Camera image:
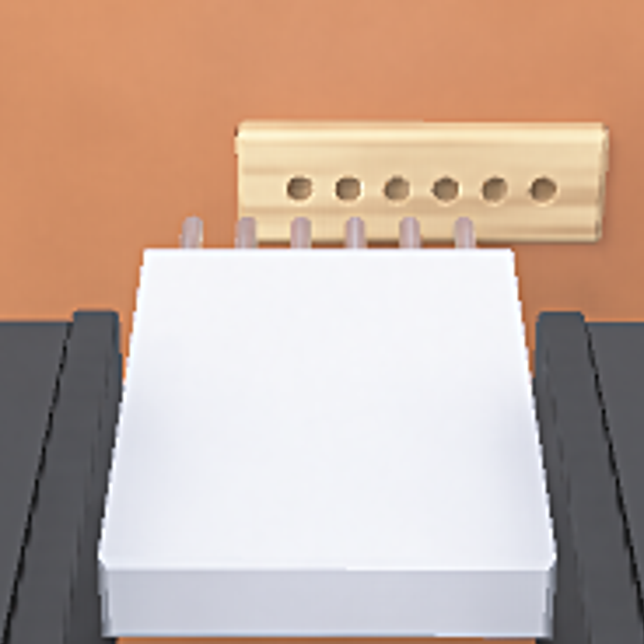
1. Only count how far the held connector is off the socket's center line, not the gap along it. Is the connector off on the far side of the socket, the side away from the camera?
No

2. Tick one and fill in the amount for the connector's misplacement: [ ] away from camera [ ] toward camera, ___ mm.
Toward camera, 3.9 mm

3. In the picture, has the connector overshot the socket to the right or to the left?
It has overshot to the left.

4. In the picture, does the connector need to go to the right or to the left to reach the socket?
It needs to go to the right.

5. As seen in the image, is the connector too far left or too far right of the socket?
Too far left
